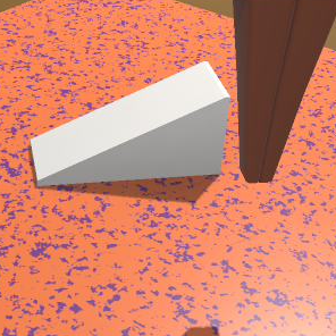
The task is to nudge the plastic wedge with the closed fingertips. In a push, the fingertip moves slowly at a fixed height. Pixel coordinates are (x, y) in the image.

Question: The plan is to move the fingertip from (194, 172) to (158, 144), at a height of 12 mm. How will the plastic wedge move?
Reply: It slides along with almost no turn.
